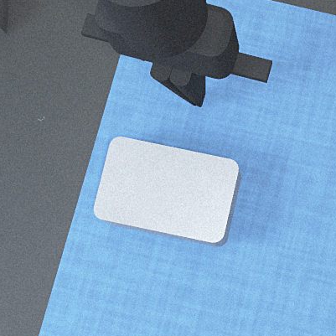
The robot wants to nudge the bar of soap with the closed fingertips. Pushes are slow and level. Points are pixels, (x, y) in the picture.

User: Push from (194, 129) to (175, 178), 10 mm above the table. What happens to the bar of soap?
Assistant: It slides along with almost no turn.
